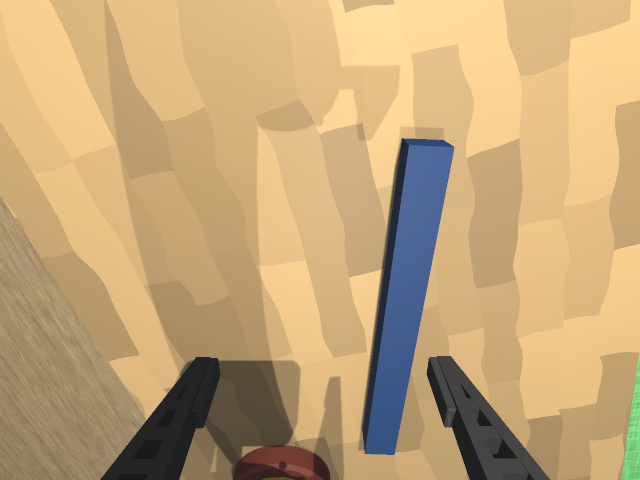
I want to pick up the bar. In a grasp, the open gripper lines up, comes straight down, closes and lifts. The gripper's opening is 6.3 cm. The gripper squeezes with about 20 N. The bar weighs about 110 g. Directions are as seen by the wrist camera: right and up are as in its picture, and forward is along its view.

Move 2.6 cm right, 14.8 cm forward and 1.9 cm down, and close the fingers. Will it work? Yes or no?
No

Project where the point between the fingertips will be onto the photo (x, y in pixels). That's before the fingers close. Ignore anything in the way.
(359, 321)

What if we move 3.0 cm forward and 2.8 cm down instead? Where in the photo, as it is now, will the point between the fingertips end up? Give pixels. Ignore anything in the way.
(322, 413)
